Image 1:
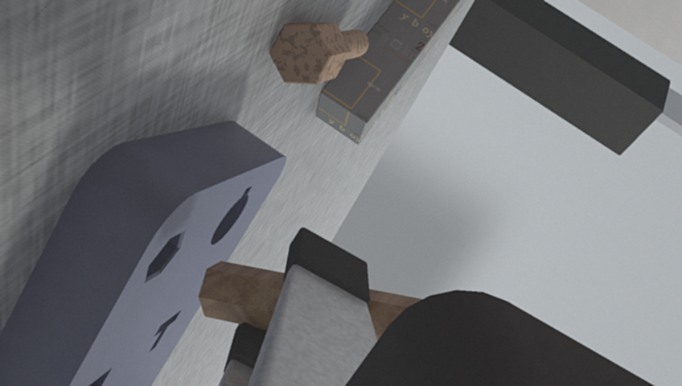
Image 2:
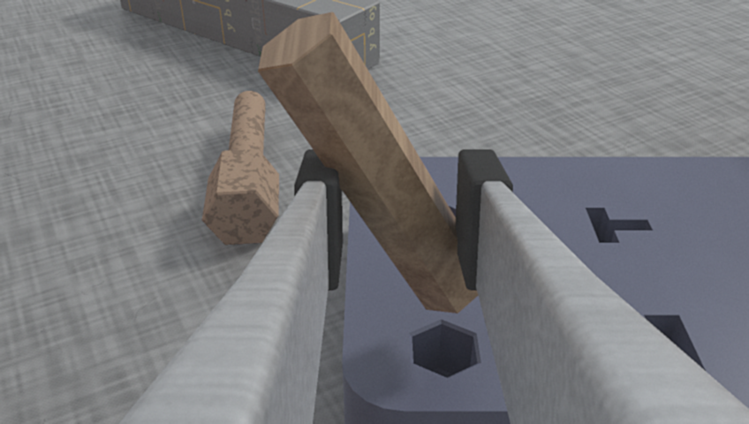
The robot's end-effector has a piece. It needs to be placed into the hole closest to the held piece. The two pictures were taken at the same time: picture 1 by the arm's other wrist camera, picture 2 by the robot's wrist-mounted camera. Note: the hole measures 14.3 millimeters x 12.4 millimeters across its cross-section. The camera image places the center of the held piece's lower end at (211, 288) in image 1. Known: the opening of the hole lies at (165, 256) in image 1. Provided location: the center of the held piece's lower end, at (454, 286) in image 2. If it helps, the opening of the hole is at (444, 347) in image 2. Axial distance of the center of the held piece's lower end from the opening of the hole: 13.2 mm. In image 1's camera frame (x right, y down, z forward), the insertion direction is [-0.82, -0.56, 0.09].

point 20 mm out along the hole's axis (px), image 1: (231, 304)
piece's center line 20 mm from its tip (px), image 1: (287, 303)
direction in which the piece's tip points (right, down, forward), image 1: [-0.95, -0.14, 0.28]
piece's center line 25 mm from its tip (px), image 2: (396, 196)
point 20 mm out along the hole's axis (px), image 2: (450, 270)
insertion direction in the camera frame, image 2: [0.00, 0.80, 0.59]
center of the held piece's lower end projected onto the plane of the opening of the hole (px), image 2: (450, 335)
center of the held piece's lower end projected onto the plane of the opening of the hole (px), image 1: (169, 257)

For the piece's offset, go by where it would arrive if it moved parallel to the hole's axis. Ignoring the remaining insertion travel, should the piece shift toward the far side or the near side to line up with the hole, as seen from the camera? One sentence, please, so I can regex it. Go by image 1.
It should shift toward the near side.

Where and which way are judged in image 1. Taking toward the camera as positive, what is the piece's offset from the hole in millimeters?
-4 mm

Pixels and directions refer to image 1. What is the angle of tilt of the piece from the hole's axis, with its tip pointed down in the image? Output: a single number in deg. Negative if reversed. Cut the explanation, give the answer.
21

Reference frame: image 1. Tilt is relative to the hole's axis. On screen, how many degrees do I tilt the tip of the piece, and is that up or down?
21°, up

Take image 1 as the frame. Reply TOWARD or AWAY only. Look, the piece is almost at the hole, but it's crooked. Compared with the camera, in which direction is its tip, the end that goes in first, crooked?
AWAY

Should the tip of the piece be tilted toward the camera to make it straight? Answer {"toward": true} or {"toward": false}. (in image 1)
{"toward": true}

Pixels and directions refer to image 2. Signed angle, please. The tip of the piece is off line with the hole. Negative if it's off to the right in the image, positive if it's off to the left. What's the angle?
-26°

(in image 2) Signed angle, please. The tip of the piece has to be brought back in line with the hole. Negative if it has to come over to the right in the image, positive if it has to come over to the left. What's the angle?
26°
